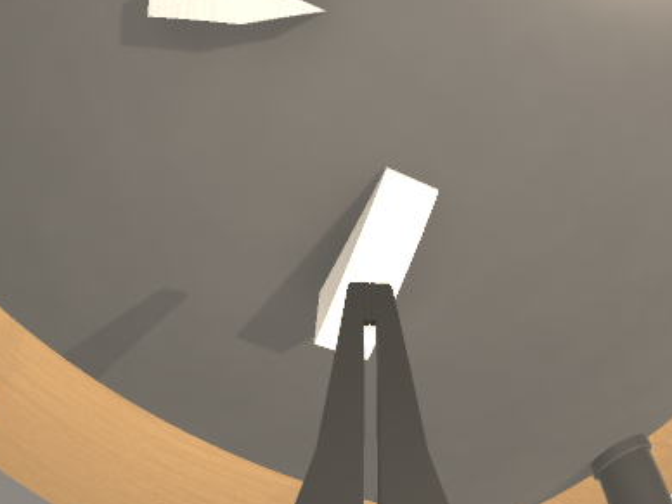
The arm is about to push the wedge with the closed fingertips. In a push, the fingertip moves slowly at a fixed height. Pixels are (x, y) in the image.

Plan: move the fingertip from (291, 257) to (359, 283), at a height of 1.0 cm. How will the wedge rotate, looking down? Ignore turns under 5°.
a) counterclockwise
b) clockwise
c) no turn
a
